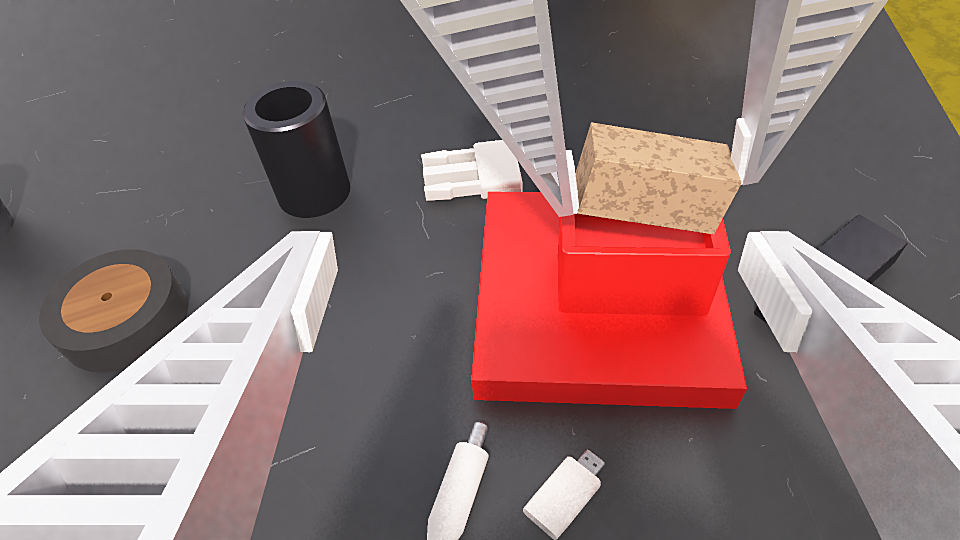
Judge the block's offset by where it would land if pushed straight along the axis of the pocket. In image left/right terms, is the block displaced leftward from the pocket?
Yes
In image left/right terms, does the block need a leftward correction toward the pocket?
No
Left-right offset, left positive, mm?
1.0 mm
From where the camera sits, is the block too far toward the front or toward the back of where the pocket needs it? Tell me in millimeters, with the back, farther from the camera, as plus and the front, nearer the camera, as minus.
-6.5 mm
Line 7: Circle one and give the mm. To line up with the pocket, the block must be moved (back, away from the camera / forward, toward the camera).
Back, away from the camera, 6.5 mm
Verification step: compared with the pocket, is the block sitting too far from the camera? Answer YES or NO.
NO
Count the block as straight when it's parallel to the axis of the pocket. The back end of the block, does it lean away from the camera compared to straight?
Yes
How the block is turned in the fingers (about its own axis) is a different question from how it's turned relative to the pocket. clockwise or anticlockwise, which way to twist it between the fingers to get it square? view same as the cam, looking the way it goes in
anticlockwise
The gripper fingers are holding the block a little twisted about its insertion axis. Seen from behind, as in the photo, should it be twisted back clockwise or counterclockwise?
Counterclockwise
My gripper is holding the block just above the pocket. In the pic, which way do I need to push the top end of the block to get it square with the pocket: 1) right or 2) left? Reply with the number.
2
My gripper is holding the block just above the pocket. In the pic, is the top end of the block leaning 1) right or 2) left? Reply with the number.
1
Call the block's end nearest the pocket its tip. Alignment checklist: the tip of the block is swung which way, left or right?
left
